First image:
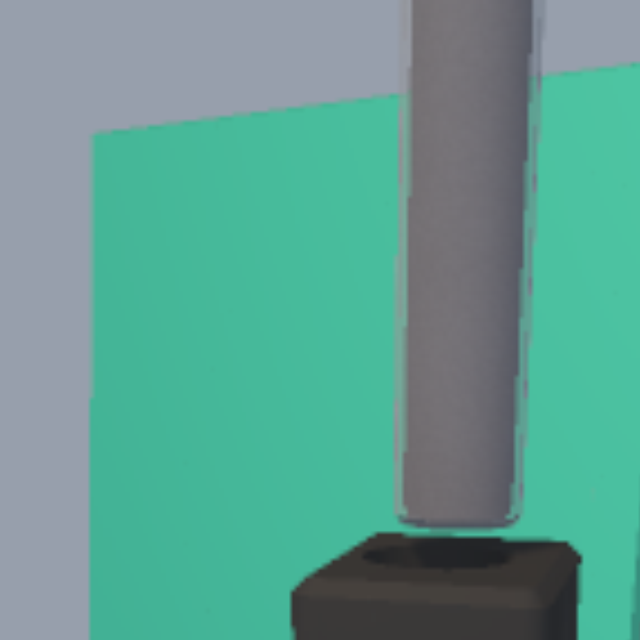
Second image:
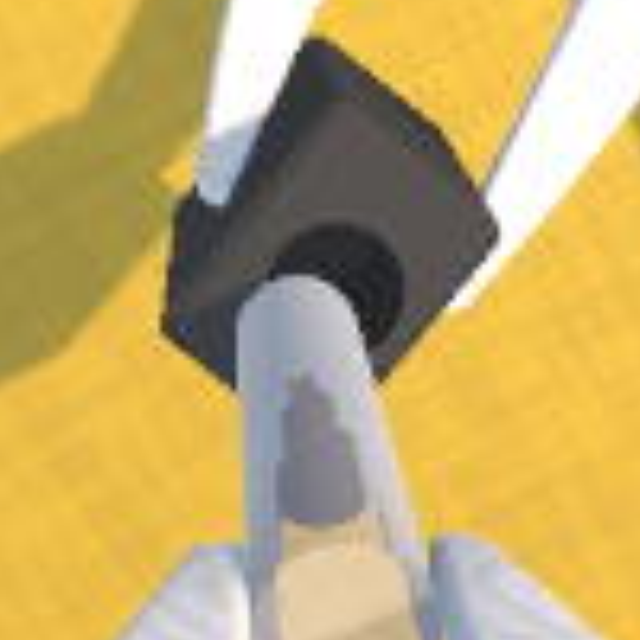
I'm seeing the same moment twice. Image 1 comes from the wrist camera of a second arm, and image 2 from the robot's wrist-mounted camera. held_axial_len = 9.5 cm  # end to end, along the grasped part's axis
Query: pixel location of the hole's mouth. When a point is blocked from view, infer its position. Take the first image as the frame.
(437, 556)
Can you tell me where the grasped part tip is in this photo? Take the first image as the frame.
(457, 521)
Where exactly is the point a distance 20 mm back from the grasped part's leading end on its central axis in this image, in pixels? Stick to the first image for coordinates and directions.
(462, 329)
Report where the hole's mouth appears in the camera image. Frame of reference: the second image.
(335, 292)
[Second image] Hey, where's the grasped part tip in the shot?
(296, 333)
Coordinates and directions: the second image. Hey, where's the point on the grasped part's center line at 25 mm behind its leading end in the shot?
(305, 388)
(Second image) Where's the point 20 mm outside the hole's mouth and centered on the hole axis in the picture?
(344, 334)
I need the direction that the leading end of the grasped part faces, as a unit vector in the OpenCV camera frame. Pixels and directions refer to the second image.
[0.01, -0.34, 0.94]
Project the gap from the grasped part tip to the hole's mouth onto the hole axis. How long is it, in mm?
2.9 mm
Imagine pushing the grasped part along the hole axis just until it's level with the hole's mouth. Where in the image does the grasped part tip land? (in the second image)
(295, 327)
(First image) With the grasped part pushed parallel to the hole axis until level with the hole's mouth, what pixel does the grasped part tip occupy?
(456, 548)
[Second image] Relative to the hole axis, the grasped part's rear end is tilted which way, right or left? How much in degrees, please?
0°
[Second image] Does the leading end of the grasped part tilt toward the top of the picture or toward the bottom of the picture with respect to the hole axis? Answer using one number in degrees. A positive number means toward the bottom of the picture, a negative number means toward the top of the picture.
1
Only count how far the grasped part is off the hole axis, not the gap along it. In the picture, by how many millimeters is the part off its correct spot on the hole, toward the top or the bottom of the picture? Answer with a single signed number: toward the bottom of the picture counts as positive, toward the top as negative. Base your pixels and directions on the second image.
+4.2 mm
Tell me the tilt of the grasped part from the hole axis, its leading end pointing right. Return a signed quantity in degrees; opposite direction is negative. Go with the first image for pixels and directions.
0
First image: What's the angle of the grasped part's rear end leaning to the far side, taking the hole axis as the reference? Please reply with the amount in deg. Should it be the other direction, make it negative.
-1
